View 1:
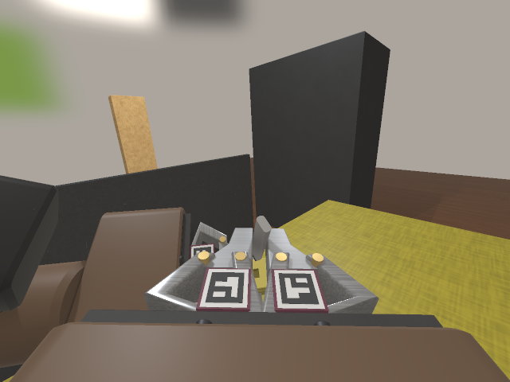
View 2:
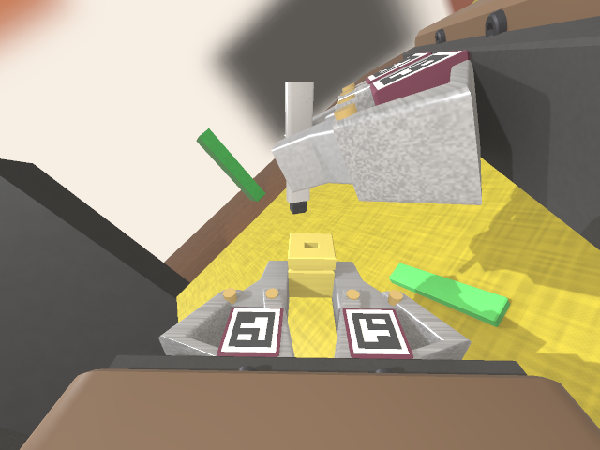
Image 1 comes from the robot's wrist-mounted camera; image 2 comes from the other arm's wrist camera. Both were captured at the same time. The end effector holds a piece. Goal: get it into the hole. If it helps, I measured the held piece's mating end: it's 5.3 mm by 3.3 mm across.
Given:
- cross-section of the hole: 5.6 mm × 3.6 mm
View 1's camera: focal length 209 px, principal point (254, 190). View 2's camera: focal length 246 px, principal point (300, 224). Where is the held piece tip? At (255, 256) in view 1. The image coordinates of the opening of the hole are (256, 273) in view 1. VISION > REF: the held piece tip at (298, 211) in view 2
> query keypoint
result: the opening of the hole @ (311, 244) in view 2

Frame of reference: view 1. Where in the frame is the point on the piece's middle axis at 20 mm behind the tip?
(258, 243)
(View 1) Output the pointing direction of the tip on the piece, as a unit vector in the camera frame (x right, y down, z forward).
[-0.09, 0.60, 0.80]
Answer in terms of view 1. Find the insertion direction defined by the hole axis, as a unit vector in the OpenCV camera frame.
[-0.03, 0.60, 0.80]
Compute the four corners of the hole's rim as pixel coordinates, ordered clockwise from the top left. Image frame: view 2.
(304, 241), (318, 242), (318, 247), (304, 247)
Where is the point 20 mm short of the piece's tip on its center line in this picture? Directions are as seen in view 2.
(298, 157)
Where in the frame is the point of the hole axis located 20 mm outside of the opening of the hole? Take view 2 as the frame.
(312, 200)
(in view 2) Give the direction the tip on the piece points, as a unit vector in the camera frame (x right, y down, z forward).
[-0.01, 0.86, 0.50]
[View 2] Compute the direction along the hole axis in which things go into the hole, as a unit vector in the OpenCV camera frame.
[0.00, 0.84, 0.55]
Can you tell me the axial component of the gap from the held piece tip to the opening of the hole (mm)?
15.5 mm
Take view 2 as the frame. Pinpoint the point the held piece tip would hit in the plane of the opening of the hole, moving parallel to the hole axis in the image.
(298, 244)
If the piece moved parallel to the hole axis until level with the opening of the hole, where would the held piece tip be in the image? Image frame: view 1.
(254, 264)
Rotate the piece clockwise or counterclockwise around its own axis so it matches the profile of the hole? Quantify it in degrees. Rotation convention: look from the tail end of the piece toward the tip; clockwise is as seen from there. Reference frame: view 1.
Unclear from this view: probably between 36° clockwise and 8° clockwise. I'd look again from closer, or from another side.
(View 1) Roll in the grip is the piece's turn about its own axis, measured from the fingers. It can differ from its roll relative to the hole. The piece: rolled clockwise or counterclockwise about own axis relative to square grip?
counterclockwise
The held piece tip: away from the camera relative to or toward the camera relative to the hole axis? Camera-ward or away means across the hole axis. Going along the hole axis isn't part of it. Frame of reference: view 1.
away
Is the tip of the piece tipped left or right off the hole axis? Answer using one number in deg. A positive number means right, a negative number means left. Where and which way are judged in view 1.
-3
